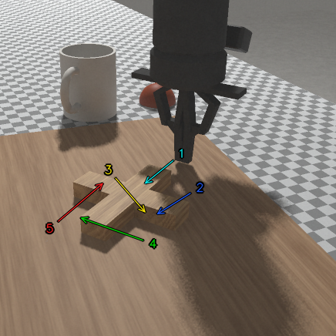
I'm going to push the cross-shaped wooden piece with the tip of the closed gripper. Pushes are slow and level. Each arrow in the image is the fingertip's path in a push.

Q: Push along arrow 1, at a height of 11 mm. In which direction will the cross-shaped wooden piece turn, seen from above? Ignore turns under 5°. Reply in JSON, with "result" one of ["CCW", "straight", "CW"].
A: {"result": "straight"}
